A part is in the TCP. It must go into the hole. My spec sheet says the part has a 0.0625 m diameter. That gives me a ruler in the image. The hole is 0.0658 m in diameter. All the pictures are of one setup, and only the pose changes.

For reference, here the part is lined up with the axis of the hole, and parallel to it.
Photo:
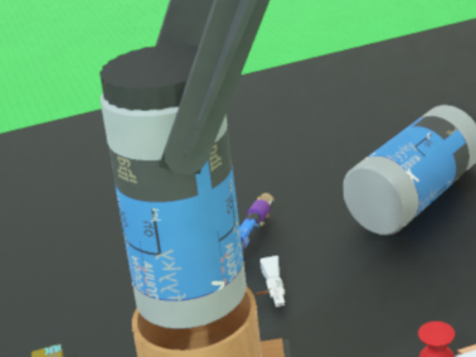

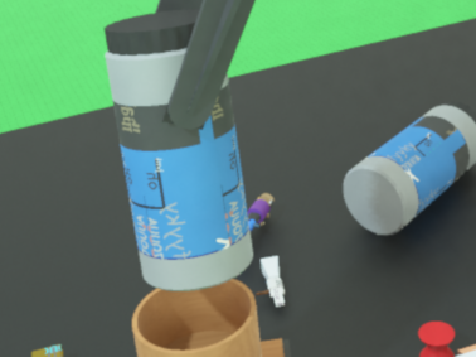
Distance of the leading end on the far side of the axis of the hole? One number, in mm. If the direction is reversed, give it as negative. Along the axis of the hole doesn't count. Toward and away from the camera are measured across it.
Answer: 1.0
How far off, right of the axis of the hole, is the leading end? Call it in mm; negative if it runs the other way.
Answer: 6.1
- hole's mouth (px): (194, 311)
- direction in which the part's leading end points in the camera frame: [0.11, 0.97, 0.22]
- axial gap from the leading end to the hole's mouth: 29.3 mm

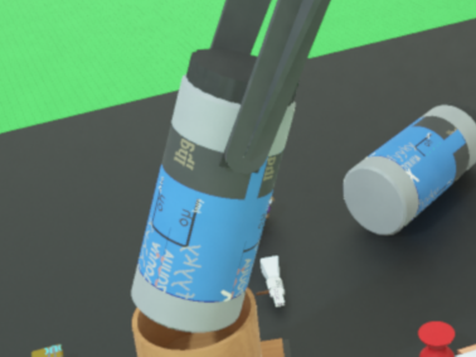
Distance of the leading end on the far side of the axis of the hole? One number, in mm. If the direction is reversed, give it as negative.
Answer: -4.2
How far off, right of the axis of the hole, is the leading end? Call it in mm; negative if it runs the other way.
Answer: -4.1
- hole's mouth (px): (194, 311)
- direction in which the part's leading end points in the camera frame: [-0.26, 0.94, 0.22]
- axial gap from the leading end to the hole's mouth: 10.4 mm

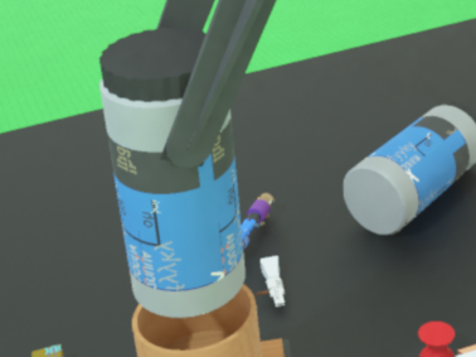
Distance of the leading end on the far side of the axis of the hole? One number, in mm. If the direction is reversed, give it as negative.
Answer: -5.4
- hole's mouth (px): (194, 311)
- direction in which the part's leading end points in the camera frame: [0.02, 0.90, 0.44]
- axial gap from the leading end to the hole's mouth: 25.1 mm

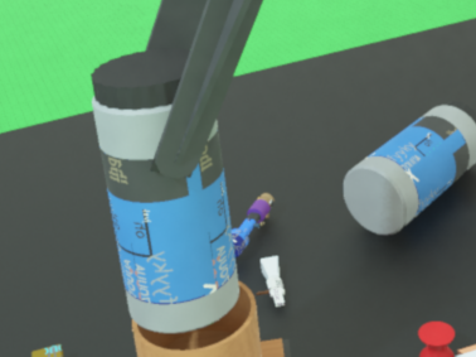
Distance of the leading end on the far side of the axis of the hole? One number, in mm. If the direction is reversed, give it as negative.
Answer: -0.7
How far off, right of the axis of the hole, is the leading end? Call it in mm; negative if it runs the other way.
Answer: -4.3
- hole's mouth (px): (194, 311)
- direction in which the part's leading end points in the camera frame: [0.08, 0.94, 0.32]
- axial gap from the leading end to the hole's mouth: 8.8 mm

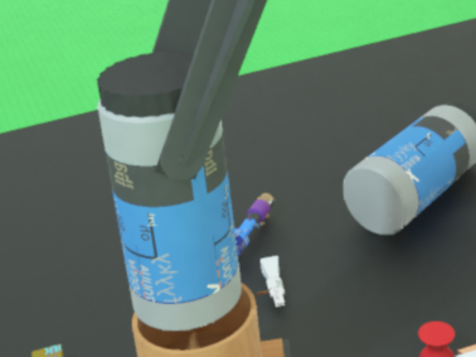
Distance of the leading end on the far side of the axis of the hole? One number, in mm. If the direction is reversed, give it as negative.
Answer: 7.0
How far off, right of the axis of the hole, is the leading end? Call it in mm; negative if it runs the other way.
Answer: -2.4
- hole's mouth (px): (194, 311)
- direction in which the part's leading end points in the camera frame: [0.06, 0.93, 0.37]
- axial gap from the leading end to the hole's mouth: 5.4 mm

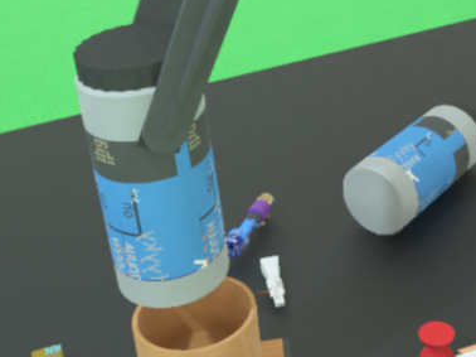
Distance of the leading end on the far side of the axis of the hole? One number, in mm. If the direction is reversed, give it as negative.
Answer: 4.2
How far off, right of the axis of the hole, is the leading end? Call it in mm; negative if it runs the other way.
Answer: -7.8
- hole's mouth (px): (194, 311)
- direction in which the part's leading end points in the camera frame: [0.07, 0.91, 0.41]
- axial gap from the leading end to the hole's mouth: 25.3 mm

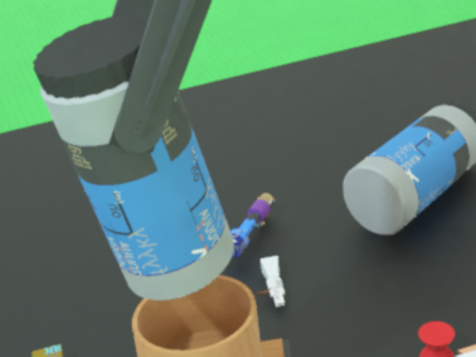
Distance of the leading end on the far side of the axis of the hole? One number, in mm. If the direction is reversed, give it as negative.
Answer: 2.3
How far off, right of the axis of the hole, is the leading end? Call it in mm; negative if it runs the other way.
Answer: -3.1
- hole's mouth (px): (194, 311)
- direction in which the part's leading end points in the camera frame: [0.22, 0.85, 0.47]
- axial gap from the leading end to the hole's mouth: 33.6 mm
